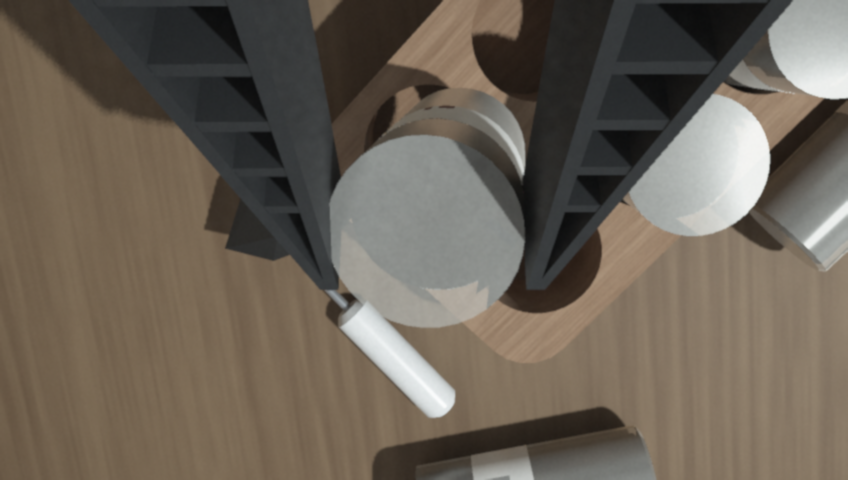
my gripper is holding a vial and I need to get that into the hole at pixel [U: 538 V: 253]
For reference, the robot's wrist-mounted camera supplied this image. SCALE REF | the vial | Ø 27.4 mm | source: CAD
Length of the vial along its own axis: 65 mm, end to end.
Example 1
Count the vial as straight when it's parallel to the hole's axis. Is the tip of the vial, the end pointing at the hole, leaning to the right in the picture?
Yes

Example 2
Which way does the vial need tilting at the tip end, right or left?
Left

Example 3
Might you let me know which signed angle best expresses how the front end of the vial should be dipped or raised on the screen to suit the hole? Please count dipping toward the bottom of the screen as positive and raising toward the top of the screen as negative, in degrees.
+3°

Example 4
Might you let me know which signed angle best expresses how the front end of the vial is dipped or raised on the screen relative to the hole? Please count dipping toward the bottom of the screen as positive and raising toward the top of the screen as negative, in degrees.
-3°

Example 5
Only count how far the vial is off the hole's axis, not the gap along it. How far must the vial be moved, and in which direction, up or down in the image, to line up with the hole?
26.6 mm down

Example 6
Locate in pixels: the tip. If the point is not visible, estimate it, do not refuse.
(459, 152)

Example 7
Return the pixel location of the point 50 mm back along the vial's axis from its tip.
(435, 208)

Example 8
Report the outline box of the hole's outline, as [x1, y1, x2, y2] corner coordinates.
[476, 191, 601, 313]

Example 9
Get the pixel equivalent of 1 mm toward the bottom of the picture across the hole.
4.0

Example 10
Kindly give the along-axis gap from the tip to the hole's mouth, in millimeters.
17.7 mm

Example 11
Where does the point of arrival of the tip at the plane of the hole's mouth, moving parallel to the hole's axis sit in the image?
(457, 142)
